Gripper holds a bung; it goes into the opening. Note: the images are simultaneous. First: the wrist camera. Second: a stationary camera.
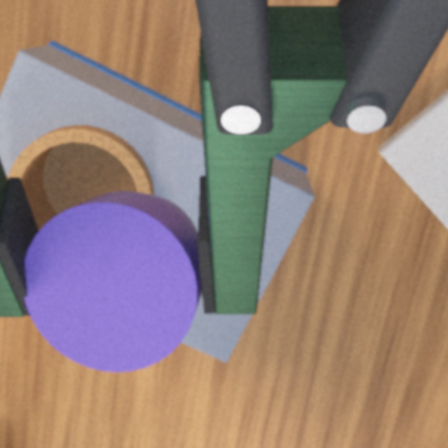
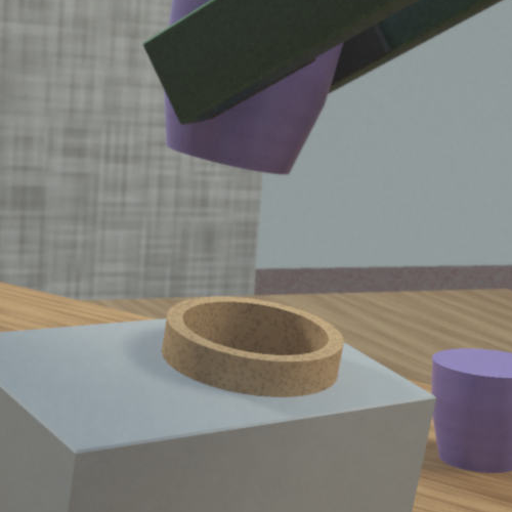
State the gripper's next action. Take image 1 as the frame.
Tilt the bung's back end 8° to the right, pivoting on its leading end. Move the bung 19.4 mm to the left and 1.3 mm toward the top of the picture. Then guide it straight in.
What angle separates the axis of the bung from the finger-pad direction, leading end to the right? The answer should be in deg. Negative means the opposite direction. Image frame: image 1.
8
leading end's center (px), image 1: (146, 247)
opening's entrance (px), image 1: (78, 201)
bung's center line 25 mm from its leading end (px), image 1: (108, 289)
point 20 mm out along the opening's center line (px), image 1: (60, 223)
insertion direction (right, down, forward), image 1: [-0.03, -0.27, 0.96]
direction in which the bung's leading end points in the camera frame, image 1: [0.10, -0.27, 0.96]
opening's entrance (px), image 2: (256, 327)
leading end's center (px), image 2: (228, 159)
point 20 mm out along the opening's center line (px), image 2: (273, 225)
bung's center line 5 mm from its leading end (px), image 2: (234, 130)
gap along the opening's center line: 34.6 mm
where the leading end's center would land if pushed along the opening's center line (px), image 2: (198, 350)
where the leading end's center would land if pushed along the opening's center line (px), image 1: (163, 206)
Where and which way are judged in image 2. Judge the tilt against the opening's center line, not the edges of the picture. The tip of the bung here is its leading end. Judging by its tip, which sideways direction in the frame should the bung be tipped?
Right
